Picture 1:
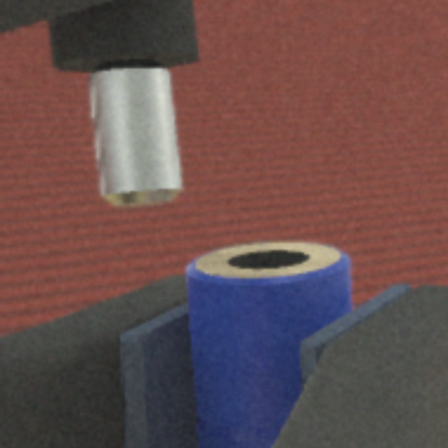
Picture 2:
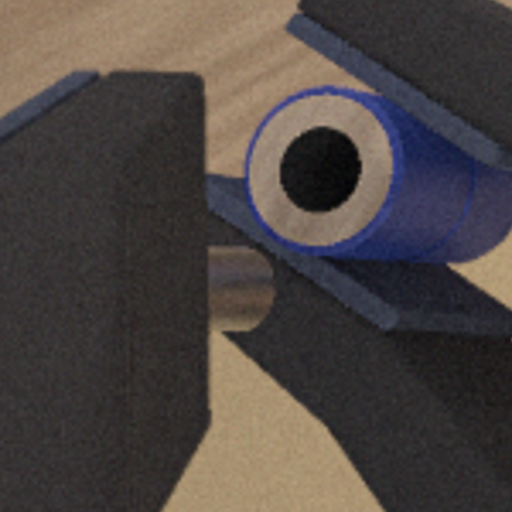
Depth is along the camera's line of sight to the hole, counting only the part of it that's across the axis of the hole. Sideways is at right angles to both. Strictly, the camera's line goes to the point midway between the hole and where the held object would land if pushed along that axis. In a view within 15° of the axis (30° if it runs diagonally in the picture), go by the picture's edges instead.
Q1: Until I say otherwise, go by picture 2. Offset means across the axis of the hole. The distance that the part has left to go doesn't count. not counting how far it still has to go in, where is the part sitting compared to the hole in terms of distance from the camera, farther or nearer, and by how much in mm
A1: farther, 1.3 mm

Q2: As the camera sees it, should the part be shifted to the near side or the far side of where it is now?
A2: the near side

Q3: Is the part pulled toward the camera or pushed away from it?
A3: pushed

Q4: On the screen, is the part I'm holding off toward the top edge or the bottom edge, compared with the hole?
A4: bottom

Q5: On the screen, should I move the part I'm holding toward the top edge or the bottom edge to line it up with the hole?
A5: top

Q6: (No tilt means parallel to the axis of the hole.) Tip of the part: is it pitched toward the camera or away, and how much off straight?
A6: Toward, 17°

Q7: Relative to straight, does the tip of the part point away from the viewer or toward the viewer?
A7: toward

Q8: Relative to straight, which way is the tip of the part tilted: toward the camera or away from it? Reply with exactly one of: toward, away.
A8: toward
